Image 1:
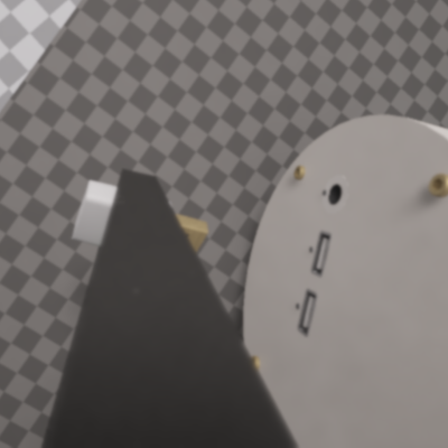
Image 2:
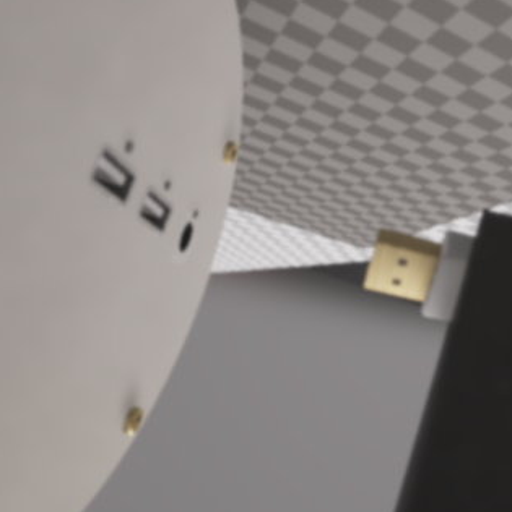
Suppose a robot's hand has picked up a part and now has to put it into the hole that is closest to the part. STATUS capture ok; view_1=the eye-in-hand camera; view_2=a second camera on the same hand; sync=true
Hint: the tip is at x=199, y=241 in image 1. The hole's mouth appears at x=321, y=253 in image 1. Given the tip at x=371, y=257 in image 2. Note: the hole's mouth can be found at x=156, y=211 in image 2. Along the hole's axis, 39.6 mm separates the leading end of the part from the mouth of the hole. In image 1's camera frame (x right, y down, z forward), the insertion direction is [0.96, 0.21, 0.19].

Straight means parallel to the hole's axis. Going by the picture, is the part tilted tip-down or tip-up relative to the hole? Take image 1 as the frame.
tip-down

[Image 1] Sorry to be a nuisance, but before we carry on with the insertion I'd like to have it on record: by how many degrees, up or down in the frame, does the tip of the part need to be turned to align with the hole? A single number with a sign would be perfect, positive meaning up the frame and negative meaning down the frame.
+3°

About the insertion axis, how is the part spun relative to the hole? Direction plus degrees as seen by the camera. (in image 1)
CW 35°

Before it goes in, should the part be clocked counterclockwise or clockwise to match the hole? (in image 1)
counterclockwise

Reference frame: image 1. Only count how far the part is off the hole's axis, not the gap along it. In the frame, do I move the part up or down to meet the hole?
up

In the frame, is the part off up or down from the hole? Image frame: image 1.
down
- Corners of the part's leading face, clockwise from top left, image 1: x=207, y=221, x=208, y=232, x=192, y=259, x=191, y=248
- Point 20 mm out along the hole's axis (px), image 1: x=262, y=241
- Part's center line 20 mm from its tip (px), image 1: x=135, y=224
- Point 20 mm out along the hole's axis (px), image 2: x=267, y=237
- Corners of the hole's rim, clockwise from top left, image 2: x=149, y=188, x=171, y=209, x=162, y=232, x=138, y=214
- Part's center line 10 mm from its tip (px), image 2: x=423, y=269
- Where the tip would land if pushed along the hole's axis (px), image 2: x=149, y=206
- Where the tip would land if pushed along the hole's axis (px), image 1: x=318, y=264
